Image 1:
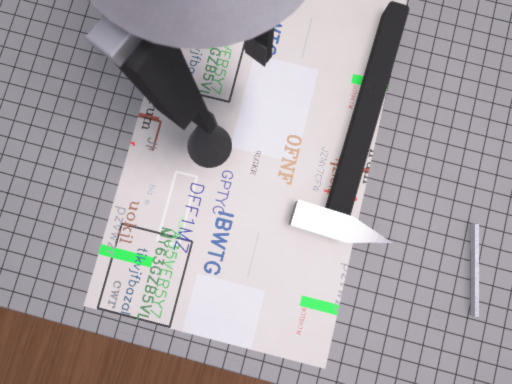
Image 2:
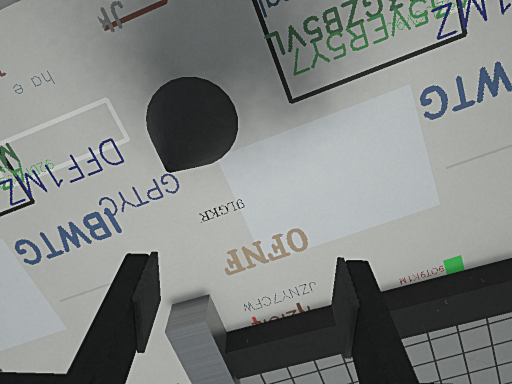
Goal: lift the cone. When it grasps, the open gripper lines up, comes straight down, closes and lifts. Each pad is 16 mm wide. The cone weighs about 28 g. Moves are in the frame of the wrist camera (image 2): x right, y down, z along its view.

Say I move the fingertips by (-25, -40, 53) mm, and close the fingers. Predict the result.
It's held firmly, and lifts cleanly.

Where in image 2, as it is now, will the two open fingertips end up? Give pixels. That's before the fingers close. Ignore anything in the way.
(126, 150) and (247, 154)

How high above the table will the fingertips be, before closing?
37 mm

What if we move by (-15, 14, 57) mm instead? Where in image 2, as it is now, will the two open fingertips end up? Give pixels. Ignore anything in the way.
(154, 284) and (273, 287)

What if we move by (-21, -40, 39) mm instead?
(126, 145) and (258, 150)

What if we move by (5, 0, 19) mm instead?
(187, 264) and (338, 269)

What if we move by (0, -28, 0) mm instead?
(159, 175) and (333, 181)
